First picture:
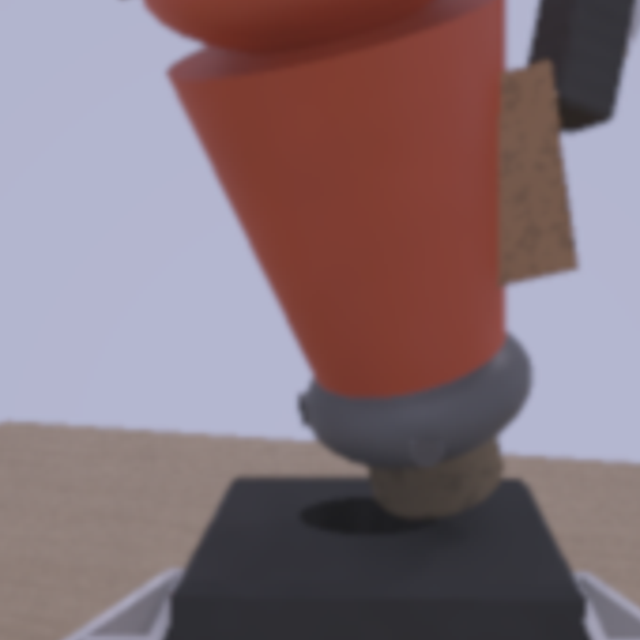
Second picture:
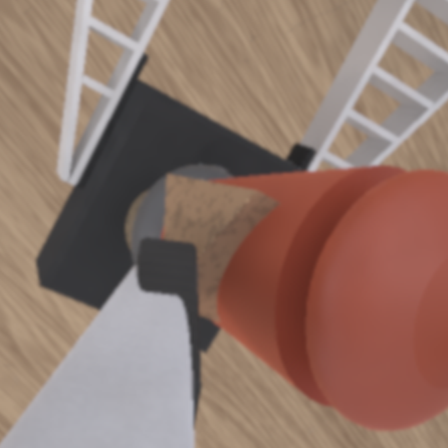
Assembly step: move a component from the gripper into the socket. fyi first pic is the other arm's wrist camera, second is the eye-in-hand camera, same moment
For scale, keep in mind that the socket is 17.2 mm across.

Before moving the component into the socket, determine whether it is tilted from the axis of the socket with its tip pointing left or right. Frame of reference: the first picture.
right

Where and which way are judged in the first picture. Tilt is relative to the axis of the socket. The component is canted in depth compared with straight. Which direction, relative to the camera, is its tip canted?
Away from the camera

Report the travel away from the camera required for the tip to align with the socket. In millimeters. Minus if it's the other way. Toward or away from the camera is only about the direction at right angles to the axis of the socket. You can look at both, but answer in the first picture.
3

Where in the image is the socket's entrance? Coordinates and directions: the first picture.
[368, 515]

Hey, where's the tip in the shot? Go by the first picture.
[439, 482]

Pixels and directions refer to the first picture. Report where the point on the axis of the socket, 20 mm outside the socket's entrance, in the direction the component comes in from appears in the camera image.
[369, 354]

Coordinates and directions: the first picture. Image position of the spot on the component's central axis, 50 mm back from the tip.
[339, 53]

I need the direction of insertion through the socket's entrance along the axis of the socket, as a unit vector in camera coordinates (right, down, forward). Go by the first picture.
[-0.01, 0.97, 0.25]

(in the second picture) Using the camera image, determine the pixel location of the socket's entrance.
[179, 245]

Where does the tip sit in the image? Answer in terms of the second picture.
[158, 225]

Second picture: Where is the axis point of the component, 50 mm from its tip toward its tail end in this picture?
[354, 285]

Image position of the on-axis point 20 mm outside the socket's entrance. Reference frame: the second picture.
[207, 284]

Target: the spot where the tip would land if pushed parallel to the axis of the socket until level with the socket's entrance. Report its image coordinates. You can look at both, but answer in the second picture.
[152, 217]

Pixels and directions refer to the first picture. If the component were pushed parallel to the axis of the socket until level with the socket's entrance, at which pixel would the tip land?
[438, 522]

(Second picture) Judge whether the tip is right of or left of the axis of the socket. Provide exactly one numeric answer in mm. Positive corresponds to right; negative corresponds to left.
-6

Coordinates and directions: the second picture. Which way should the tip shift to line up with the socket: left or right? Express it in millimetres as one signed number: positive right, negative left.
6
